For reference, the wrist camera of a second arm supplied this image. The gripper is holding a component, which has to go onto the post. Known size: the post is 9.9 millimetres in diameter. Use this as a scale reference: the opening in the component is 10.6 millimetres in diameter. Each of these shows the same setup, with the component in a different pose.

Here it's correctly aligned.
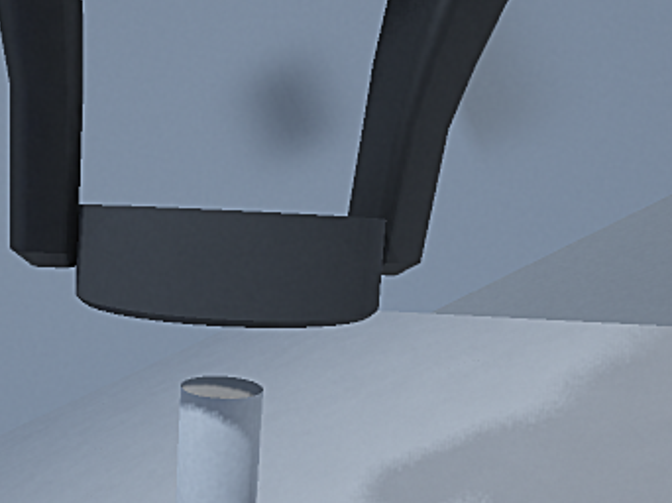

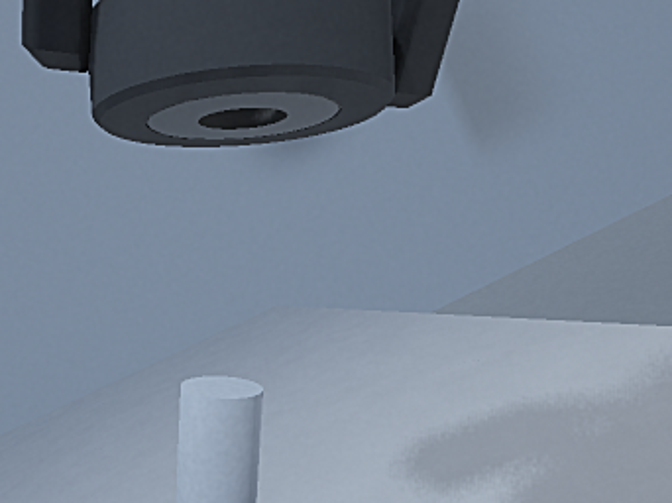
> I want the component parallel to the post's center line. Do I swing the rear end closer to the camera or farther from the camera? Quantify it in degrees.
closer, 3.9°
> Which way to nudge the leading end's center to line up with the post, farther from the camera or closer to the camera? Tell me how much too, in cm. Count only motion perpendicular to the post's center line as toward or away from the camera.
closer, 0.3 cm
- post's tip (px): (222, 386)
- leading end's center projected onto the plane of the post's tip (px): (228, 381)

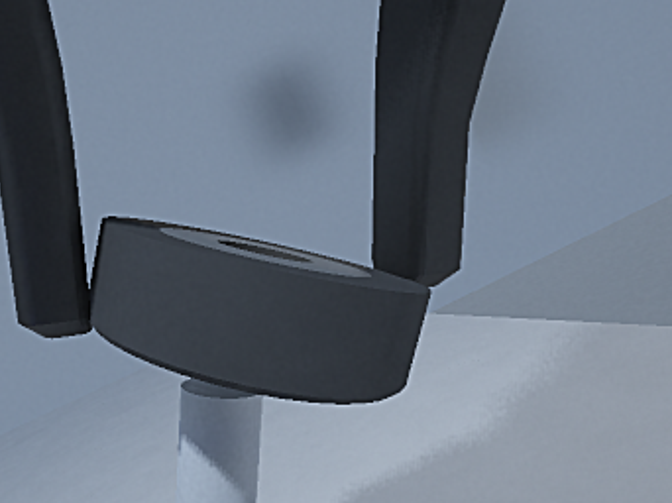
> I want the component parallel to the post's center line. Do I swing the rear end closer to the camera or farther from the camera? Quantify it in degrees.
farther, 2.0°
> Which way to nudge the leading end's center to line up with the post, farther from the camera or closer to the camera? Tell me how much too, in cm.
farther, 0.6 cm
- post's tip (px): (222, 386)
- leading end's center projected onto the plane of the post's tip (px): (240, 401)

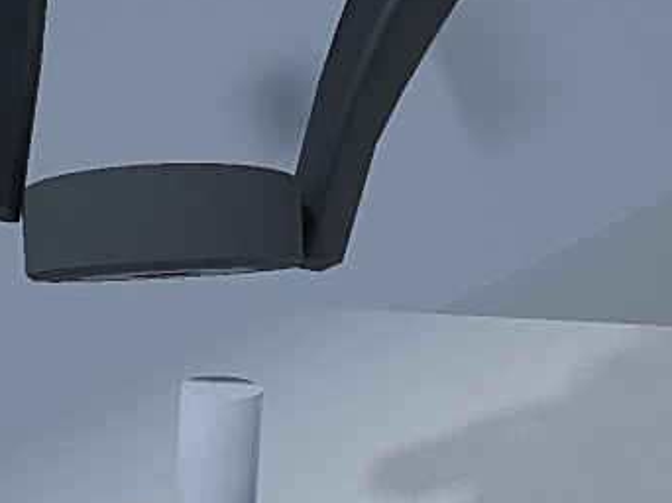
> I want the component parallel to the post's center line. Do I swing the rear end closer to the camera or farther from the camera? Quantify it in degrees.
closer, 7.0°
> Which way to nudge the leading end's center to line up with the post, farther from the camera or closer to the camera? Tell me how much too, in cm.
closer, 0.7 cm
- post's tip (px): (222, 386)
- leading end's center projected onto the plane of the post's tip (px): (163, 369)

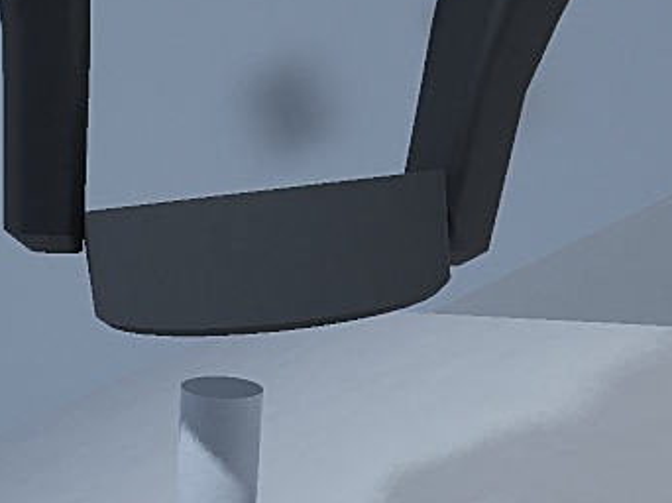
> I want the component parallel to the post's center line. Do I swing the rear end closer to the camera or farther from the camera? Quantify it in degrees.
farther, 2.6°
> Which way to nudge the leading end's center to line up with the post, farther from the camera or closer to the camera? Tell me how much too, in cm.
farther, 1.0 cm
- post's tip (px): (222, 386)
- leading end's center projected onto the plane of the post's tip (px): (261, 414)

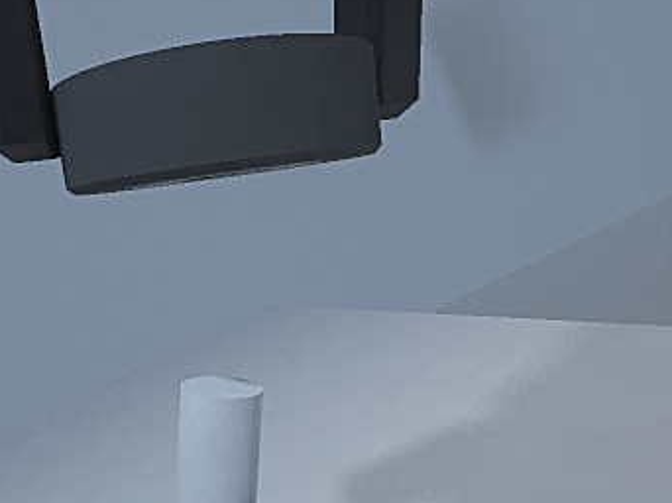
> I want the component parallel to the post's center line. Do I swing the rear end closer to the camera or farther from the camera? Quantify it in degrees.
farther, 2.9°
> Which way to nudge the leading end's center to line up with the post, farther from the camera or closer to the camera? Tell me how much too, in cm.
farther, 0.2 cm
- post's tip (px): (222, 386)
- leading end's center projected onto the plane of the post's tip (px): (213, 389)

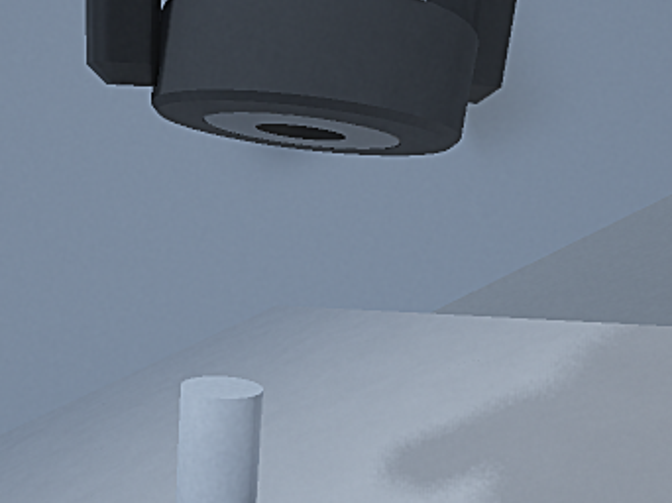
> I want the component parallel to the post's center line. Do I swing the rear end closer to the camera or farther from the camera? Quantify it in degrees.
farther, 0.3°
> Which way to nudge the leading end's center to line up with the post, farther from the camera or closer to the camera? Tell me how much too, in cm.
closer, 0.1 cm
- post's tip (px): (222, 386)
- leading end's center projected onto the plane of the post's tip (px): (284, 387)

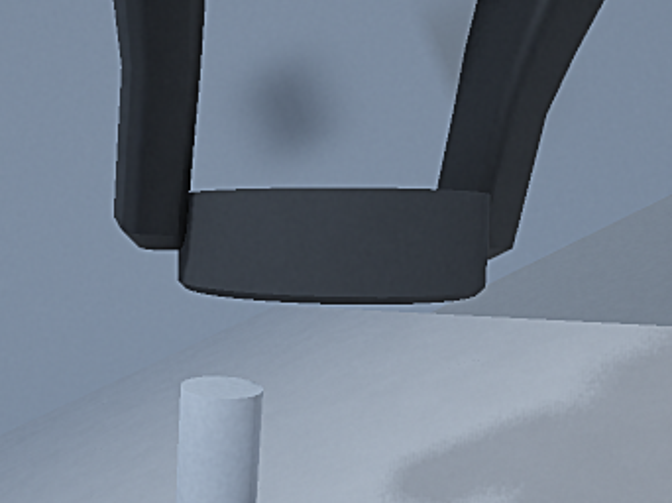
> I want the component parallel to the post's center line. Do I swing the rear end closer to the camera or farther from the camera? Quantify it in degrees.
closer, 0.3°
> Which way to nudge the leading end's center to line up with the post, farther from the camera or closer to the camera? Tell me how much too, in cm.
closer, 0.2 cm
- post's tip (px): (222, 386)
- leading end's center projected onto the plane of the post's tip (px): (317, 390)
